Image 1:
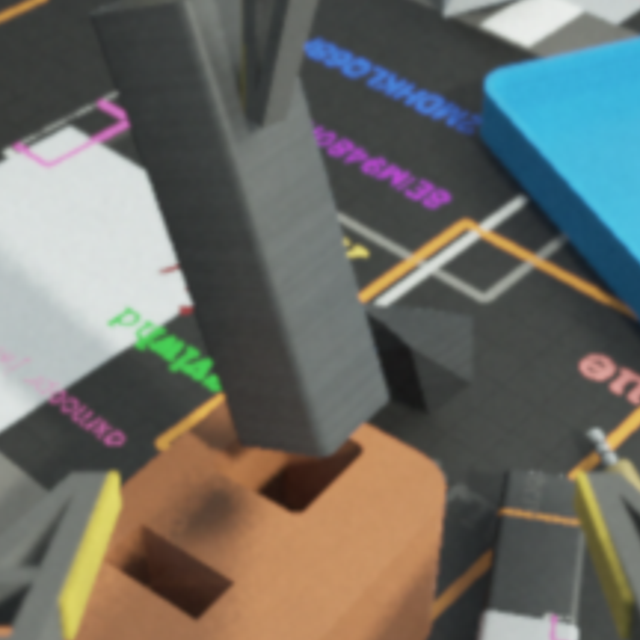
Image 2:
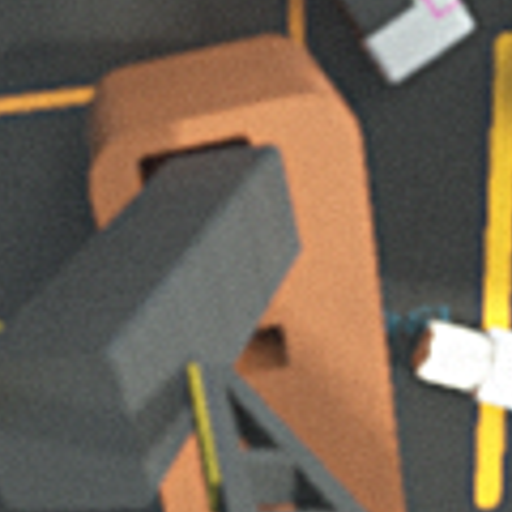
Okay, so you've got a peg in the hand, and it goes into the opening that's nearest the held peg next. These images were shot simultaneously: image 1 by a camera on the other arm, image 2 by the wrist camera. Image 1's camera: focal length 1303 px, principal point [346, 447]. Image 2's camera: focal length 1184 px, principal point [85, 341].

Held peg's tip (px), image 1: [314, 420]
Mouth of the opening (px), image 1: [288, 456]
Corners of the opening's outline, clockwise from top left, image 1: [206, 464], [279, 399], [368, 448], [298, 518]
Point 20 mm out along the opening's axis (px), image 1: [286, 385]
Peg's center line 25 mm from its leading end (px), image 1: [277, 305]
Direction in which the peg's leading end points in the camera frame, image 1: [0.26, 0.84, 0.48]
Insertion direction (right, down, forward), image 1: [-0.01, 0.68, 0.73]
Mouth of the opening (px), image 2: [202, 199]
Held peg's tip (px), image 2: [234, 207]
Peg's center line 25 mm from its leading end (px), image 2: [193, 260]
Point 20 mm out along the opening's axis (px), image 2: [213, 240]
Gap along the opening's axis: 12 mm
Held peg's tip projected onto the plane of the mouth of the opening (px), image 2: [226, 185]
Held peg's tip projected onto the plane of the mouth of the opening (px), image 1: [314, 462]

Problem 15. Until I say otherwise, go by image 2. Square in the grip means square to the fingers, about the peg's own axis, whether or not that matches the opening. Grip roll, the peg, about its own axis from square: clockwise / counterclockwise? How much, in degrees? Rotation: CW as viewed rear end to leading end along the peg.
Counterclockwise, 17°

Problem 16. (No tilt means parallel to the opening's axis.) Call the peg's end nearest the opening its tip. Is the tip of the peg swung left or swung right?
It's swung right.

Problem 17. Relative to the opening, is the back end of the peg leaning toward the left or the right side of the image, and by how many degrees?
Toward the left side, 22 degrees

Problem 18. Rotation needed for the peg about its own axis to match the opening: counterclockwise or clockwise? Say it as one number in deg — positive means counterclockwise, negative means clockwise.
-4

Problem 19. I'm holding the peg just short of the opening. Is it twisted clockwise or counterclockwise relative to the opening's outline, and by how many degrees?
Counterclockwise, 4 degrees.

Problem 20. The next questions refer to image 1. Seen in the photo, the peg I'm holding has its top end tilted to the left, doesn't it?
Yes

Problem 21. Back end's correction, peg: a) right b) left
a
